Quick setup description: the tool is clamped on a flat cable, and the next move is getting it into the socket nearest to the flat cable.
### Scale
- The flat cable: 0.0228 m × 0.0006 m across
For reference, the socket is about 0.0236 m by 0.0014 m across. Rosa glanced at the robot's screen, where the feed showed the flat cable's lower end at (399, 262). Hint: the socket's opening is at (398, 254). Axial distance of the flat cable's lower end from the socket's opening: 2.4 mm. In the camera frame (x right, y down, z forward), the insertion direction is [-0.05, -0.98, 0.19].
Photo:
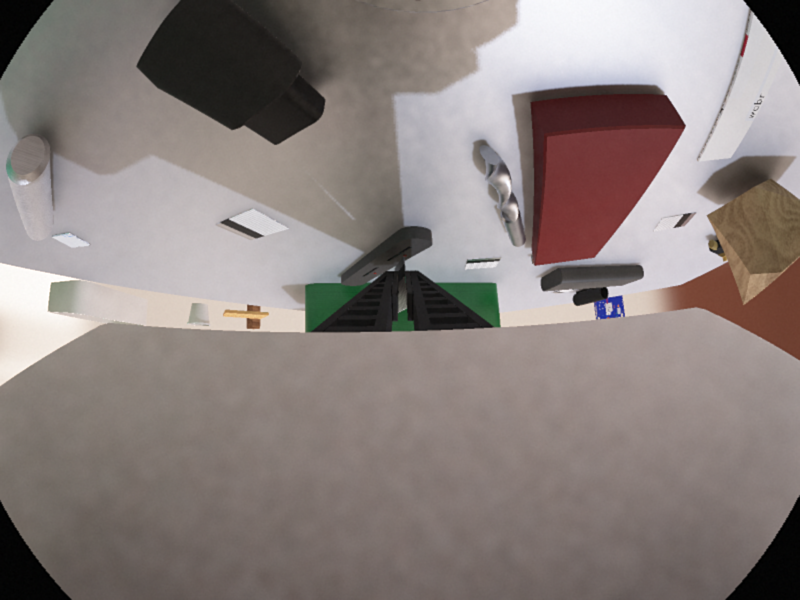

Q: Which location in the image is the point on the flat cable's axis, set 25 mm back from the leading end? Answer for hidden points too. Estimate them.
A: (402, 309)

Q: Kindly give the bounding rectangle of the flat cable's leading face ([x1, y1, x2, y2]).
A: [394, 256, 404, 268]

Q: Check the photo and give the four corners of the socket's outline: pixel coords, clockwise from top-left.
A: (387, 260), (409, 246), (411, 247), (389, 260)

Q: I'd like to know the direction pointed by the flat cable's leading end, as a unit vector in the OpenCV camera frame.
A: [-0.07, -0.98, 0.18]

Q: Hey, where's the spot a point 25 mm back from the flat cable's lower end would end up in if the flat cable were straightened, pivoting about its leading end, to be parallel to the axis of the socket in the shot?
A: (401, 309)

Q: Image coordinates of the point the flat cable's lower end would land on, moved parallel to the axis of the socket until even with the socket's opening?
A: (398, 258)

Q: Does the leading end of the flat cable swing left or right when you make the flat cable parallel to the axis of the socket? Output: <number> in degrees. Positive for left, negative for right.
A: -2

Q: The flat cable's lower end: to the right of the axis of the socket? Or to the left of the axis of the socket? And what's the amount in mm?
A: 0 mm

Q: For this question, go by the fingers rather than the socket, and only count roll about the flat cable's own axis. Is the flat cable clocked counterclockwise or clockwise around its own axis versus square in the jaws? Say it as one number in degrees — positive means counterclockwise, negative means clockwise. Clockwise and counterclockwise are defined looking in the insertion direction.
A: -13

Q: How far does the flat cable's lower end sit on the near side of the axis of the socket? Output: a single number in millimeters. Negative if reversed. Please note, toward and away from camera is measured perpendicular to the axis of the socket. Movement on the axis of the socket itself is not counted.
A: -7

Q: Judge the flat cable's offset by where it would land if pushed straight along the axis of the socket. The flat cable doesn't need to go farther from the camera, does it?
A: No, it doesn't.

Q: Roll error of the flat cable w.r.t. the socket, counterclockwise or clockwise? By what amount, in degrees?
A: counterclockwise, 17°
